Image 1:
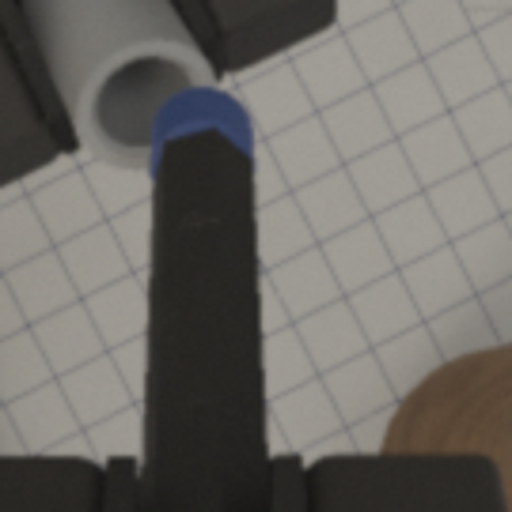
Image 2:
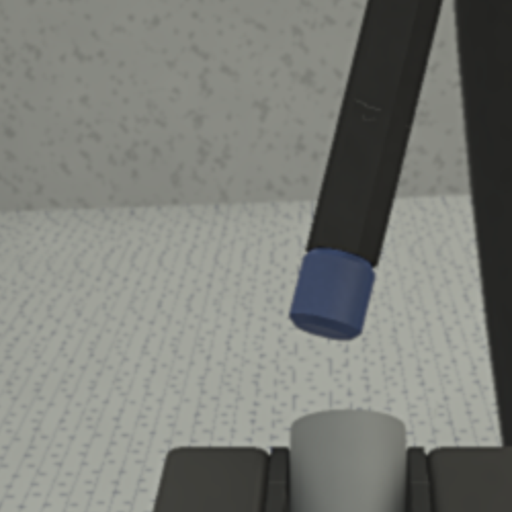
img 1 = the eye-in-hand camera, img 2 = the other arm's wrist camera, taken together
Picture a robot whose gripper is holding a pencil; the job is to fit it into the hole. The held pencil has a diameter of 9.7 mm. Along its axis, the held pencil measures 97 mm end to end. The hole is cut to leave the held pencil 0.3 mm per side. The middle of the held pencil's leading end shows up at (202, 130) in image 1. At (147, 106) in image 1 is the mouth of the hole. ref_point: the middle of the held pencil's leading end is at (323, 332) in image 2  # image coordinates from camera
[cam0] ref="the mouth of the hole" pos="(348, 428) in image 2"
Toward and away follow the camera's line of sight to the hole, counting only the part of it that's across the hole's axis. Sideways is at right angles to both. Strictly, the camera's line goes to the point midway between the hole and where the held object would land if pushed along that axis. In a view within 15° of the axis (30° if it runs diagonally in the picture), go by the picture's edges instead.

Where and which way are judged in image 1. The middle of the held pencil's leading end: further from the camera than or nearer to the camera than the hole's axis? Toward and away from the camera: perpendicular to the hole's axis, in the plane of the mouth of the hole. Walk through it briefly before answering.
Image 1: leading end at (202, 130), hole at (147, 106)
Image 2: leading end at (323, 332), hole at (348, 428)
Let g be the gap along the axis, d the offset away from image 1's camera, and s the offset to the right in image 1
s ≈ 3.5 mm
In image 1 it looks 4.5 mm out along the axis: 0.57 g + 0.82 d - 0.01 s = 4.5
In image 2 it looks 12.3 mm out along the axis: 0.94 g - 0.33 d + 0.04 s = 12.3
Solving: g = 12.0 mm, d = -2.8 mm
Answer: Nearer

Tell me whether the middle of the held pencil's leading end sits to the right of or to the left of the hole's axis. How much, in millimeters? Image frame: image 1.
3.5 mm right

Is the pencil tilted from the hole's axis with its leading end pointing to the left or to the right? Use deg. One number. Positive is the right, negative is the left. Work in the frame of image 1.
12

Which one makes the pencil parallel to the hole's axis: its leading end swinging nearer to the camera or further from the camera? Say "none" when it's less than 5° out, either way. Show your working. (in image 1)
Leading end at (202, 130)
50 mm back along its center line: (204, 401)
If it were straight, that would be at (394, 452)
The difference has a component of 114.8 px nearer to the camera
At about 9.25 px/mm, that's 114.8 / 9.25 = 12.4 mm
Its tail end leans asin(12.4 / 50) = 14° that way, so its leading end points further from the camera
Answer: Nearer
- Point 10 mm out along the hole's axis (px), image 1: (176, 158)
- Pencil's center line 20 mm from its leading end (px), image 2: (360, 181)
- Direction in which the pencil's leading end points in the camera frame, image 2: [-0.24, 0.97, -0.04]
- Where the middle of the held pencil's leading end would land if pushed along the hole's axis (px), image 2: (322, 420)
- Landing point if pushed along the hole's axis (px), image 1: (166, 69)
